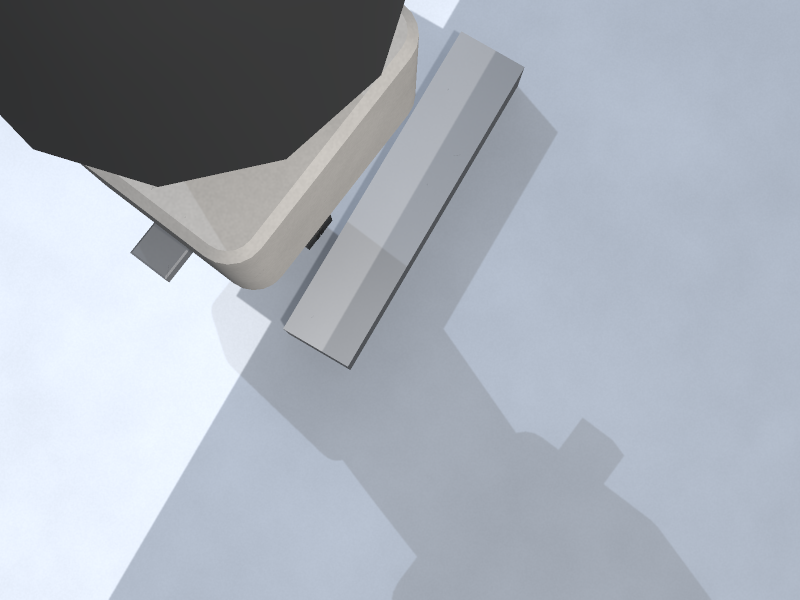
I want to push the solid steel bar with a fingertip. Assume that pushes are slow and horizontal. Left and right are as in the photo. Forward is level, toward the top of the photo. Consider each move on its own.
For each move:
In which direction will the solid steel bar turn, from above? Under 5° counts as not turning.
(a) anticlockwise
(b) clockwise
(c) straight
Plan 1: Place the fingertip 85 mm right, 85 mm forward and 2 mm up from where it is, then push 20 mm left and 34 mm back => c
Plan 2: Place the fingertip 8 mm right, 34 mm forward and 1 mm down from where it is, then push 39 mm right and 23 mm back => b
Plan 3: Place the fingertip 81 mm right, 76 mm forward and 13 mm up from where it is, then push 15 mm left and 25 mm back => c
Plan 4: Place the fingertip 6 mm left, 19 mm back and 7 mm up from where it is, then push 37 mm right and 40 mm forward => c
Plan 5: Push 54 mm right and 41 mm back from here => a
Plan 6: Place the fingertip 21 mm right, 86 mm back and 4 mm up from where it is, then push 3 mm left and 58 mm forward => b
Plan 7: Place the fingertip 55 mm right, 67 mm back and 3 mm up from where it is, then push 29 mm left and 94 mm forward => b
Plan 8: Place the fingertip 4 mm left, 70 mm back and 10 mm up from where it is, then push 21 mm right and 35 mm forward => c
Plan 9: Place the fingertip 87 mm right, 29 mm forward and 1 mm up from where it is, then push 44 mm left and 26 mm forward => a
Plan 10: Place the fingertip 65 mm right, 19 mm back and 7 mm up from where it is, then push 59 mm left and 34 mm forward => b
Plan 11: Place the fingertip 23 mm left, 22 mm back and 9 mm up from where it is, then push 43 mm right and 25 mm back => a
